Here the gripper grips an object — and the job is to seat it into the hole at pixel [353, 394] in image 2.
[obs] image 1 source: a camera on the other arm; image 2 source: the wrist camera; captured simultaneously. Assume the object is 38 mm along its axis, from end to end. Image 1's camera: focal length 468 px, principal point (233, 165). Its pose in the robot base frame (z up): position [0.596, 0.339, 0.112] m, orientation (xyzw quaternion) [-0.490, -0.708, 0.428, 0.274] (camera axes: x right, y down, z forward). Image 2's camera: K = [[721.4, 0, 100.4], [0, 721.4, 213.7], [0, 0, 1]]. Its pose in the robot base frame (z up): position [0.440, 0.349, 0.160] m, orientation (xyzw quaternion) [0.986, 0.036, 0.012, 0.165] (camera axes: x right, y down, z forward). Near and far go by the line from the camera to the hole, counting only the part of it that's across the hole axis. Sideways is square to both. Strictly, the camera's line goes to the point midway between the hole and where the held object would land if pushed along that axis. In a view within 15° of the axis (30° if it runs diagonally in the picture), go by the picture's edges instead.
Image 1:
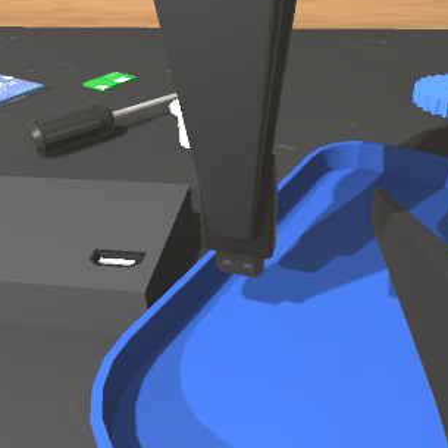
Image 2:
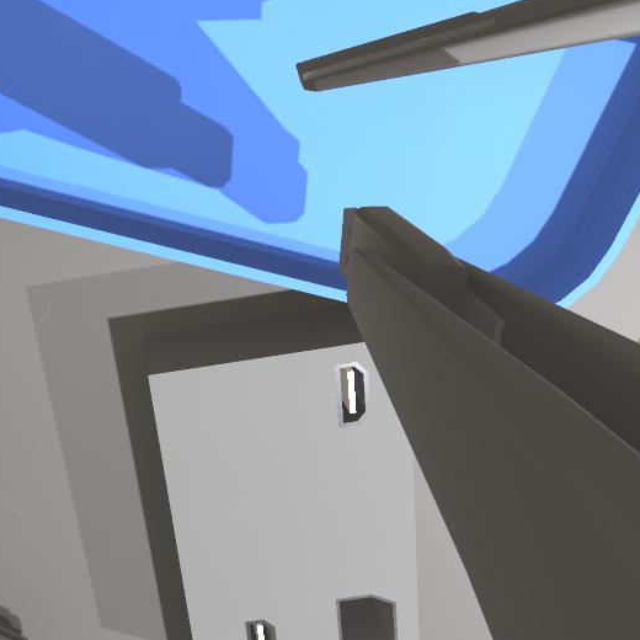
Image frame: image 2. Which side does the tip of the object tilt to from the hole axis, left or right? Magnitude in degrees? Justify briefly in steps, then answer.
Tip at (351, 238)
10 mm back along its center line: (369, 256)
If it were straight, that would be at (368, 257)
The difference has a component of 1.6 px right
At about 5.24 px/mm, that's 1.6 / 5.24 = 0.3 mm
Its back end leans asin(0.3 / 10) = 2° that way, so its tip points left
So: Left, 2 degrees
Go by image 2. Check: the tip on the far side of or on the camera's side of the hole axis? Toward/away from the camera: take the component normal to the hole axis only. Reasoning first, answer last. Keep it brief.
Image 2: tip at (351, 238), hole at (353, 394)
Image 1: tip at (239, 269), hole at (116, 258)
Let g be the gap along the axis, d the offset away from image 2's camera, and s the offset to the right in image 2
s ≈ 19.5 mm
In image 2 it looks -27.2 mm out along the axis: 0.61 g + 0.79 d - 0.07 s = -27.2
In image 1 it looks -11.4 mm out along the axis: 0.79 g - 0.01 d - 0.62 s = -11.4
Solving: g = 0.5 mm, d = -33.1 mm
So: Camera's side
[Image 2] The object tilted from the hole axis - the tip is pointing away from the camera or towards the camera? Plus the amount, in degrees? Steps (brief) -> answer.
Tip at (351, 238)
10 mm back along its center line: (369, 256)
If it were straight, that would be at (368, 257)
The difference has a component of 0.0 px towards the camera
At about 4.52 px/mm, that's 0.0 / 4.52 = 0.0 mm
Its back end leans asin(0.0 / 10) = 0° that way
So: 0 degrees
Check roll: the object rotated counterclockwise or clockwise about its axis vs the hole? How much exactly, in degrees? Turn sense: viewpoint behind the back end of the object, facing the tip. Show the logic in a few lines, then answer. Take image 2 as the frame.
Across its tip, its midline runs from (348, 269) to (354, 207)
Matched to the hole, that would run from (353, 269) to (349, 207)
So it's rolled about 8° clockwise
So: Clockwise, 8 degrees
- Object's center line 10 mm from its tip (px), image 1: (239, 243)
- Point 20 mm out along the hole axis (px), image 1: (106, 204)
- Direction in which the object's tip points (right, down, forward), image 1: [0.02, 0.86, 0.51]
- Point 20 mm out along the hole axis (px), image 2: (386, 450)
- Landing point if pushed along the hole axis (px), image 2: (350, 238)
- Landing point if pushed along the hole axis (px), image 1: (239, 270)
